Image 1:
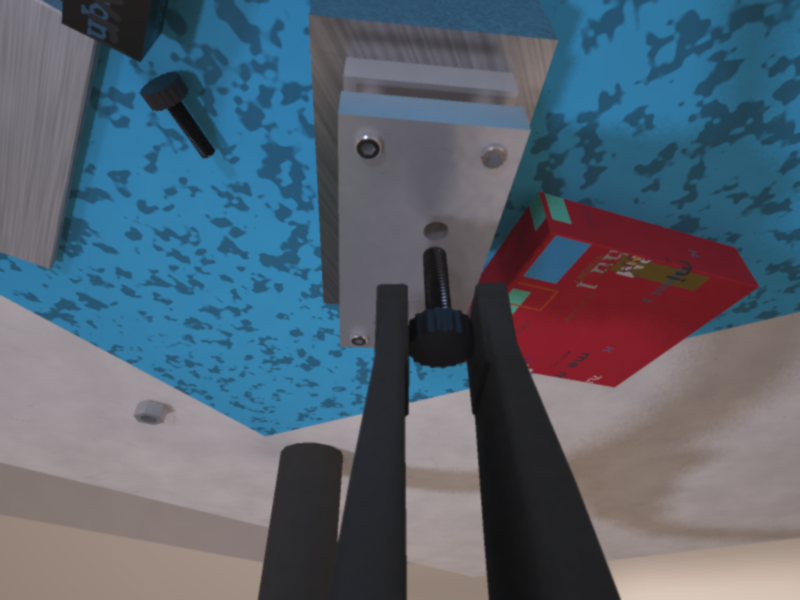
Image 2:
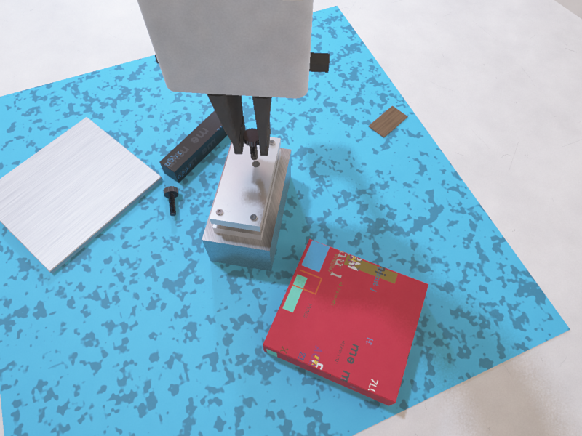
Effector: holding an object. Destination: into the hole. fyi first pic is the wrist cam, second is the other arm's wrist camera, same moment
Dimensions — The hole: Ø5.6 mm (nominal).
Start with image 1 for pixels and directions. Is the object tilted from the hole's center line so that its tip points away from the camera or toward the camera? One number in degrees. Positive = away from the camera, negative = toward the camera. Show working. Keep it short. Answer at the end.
Tip at [434, 254]
20 mm back along its center line: [440, 331]
If it were straight, that would be at [439, 334]
The difference has a component of 2.0 px toward the camera
At about 3.12 px/mm, that's 2.0 / 3.12 = 0.6 mm
Its back end leans asin(0.6 / 20) = 2° that way, so its tip points away from the camera
=> 2
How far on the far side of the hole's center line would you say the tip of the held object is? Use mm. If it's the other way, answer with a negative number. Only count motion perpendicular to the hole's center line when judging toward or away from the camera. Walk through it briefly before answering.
Image 1: tip at [434, 254], hole at [436, 231]
Image 2: tip at [254, 157], hole at [256, 164]
Let g be the gap along the axis, d the offset away from image 1's camera, and s the offset to the right in image 1
s ≈ -0.7 mm
In image 1 it looks 4.7 mm out along the axis: 0.69 g + 0.73 d = 4.7
In image 2 it looks 4.6 mm out along the axis: 0.57 g - 0.81 d - 0.08 s = 4.6
Solving: g = 7.3 mm, d = -0.5 mm
=> -0.5
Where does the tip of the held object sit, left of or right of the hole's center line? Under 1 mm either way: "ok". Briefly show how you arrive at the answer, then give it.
Tip at [434, 254], hole at [436, 231]
Gap along the axis ≈ 7.3 mm
Pushed straight in, it lands at [432, 230]
Its miss has a component of 3.1 px left
Scale that way ≈ 4.6 px/mm
Offset = 3.1 / 4.6 = 0.7 mm
=> ok
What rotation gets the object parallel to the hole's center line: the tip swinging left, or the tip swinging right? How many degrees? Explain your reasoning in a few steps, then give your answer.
Tip at [434, 254]
20 mm back along its center line: [440, 331]
If it were straight, that would be at [439, 334]
The difference has a component of 0.4 px right
At about 5.54 px/mm, that's 0.4 / 5.54 = 0.1 mm
Its back end leans asin(0.1 / 20) = 0° that way
=> 0°
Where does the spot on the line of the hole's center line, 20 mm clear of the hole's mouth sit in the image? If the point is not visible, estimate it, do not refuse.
[441, 303]
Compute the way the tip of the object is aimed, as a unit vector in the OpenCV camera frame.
[0.00, -0.76, 0.65]
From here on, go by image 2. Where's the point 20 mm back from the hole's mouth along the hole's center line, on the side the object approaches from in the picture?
[254, 146]
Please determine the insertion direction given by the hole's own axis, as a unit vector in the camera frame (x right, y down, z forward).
[-0.01, 0.48, 0.88]
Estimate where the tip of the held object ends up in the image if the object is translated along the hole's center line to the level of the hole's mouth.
[255, 163]
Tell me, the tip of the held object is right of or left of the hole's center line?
Left
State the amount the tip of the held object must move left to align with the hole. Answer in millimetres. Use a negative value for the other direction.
-0.6
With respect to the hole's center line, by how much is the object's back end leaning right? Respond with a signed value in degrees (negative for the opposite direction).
0
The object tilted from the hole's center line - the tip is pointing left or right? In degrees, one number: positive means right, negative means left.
0
